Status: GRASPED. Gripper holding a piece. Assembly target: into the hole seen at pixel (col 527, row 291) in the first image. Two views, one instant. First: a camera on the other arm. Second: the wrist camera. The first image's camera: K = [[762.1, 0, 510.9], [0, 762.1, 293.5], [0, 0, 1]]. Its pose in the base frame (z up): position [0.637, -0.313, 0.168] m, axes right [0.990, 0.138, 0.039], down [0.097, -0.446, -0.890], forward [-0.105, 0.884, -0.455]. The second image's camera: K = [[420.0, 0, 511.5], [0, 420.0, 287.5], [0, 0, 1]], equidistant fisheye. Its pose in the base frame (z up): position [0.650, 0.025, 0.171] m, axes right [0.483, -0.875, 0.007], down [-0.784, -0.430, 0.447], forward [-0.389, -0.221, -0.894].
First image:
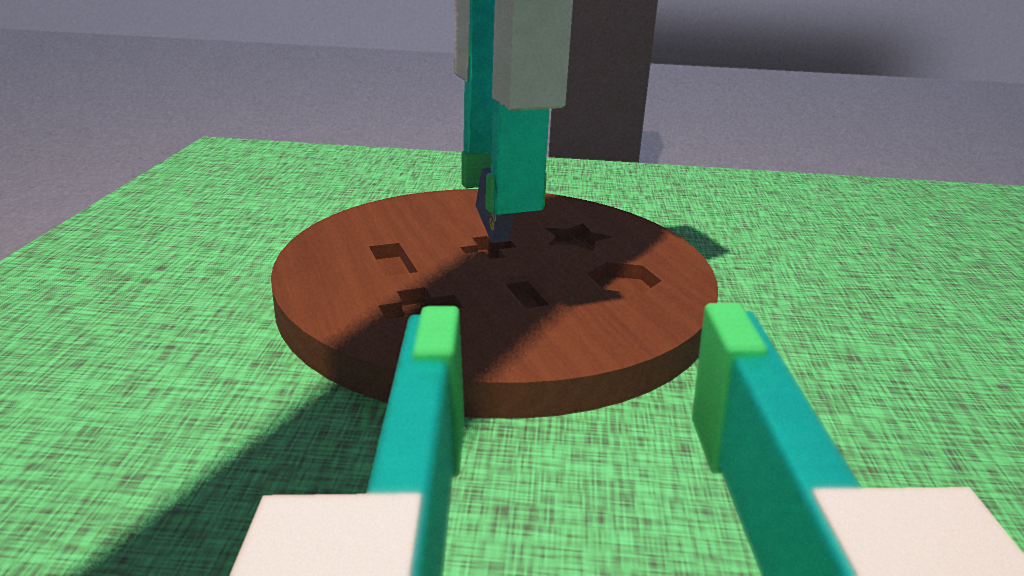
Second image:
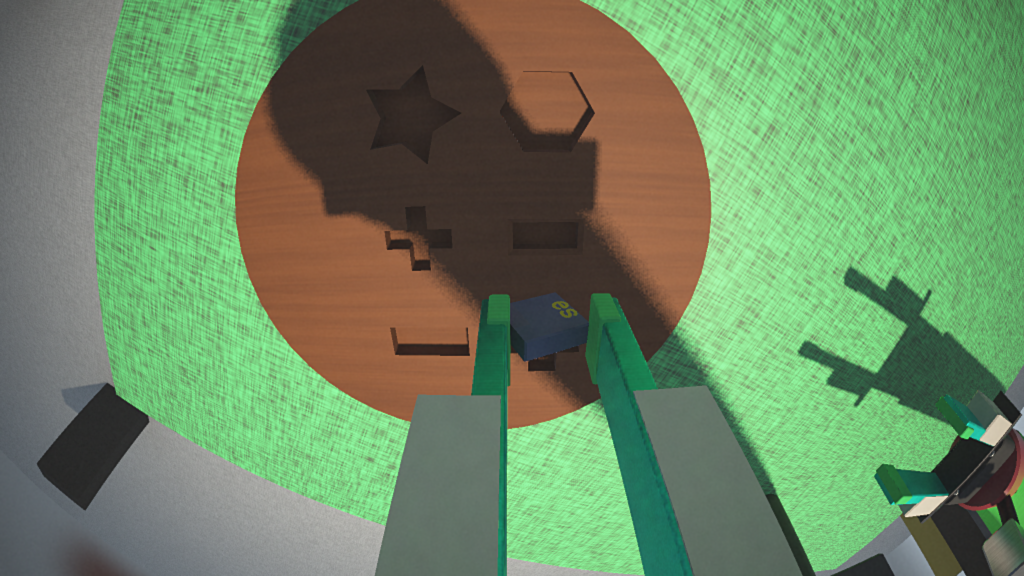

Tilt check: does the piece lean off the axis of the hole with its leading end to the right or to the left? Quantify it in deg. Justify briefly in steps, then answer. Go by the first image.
Leading end at (491, 223)
10 mm back along its center line: (494, 206)
If it were straight, that would be at (492, 201)
The difference has a component of 3.0 px to the right
At about 2.38 px/mm, that's 3.0 / 2.38 = 1.3 mm
Its rear end leans asin(1.3 / 10) = 7° that way, so its leading end points to the left
Answer: 7 deg left

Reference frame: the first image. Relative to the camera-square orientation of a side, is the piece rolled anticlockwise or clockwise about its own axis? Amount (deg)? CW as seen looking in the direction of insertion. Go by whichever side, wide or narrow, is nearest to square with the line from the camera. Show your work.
Across its leading end, its midline runs from (484, 224) to (498, 222)
Square to the camera, that would run from (484, 221) to (498, 224)
So it's rolled about 26° anticlockwise
Answer: 26 deg anticlockwise

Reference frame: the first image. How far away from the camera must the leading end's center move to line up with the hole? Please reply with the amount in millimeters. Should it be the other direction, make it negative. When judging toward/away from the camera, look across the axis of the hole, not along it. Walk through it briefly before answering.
The first image: leading end at (491, 223), hole at (527, 291)
The second image: leading end at (525, 308), hole at (545, 237)
Let g be the gap along the axis, d the offset away from the first image's camera, and s the offset to the right in the first image
s ≈ -16.9 mm
In the first image it looks 28.0 mm out along the axis: 0.89 g + 0.45 d + 0.01 s = 28.0
In the second image it looks -12.2 mm across the axis (right is positive): -0.81 d + 0.59 s = -12.2
Solving: g = 30.3 mm, d = 2.8 mm
Answer: -2.8

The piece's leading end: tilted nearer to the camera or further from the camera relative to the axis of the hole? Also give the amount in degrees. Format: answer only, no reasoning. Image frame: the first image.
23 deg further

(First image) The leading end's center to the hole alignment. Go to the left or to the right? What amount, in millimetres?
16.9 mm right

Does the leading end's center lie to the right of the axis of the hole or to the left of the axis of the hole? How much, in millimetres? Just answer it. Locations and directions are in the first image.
16.9 mm left
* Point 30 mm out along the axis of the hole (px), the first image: (530, 228)
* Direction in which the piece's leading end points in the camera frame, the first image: [-0.16, 0.63, 0.76]
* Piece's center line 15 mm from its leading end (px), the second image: (546, 330)
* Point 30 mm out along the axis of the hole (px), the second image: (553, 268)
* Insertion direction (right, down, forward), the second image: [-0.01, -0.45, 0.89]
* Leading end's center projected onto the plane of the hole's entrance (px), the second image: (522, 271)
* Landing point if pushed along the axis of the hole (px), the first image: (489, 286)

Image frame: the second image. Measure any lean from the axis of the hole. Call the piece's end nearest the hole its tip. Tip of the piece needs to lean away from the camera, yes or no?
Yes

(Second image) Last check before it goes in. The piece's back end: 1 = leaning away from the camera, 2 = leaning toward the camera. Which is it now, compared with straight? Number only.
1
